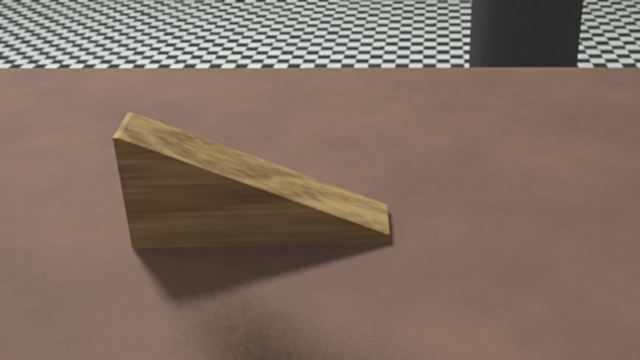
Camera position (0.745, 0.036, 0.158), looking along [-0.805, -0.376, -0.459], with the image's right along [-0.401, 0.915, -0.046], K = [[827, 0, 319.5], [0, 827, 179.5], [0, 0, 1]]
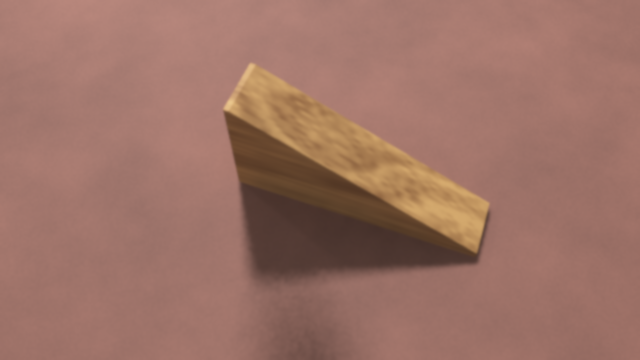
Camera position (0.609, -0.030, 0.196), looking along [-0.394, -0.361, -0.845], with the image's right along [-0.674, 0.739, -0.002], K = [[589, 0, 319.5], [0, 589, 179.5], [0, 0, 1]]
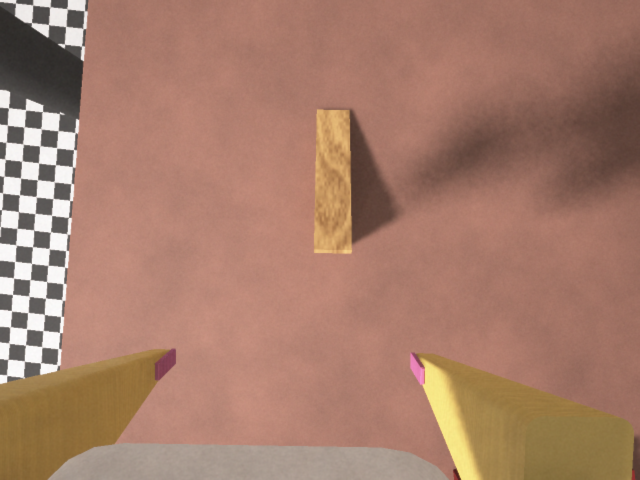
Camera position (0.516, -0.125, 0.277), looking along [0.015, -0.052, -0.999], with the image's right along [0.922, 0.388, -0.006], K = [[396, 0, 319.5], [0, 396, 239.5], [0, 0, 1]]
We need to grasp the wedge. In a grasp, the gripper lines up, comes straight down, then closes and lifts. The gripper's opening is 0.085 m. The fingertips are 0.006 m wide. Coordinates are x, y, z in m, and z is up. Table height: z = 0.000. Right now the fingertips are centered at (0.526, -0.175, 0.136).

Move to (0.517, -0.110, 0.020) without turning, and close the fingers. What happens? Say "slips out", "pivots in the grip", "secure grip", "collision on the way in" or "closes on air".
secure grip

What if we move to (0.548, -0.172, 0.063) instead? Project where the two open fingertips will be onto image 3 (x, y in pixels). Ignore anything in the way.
(265, 320) and (421, 323)
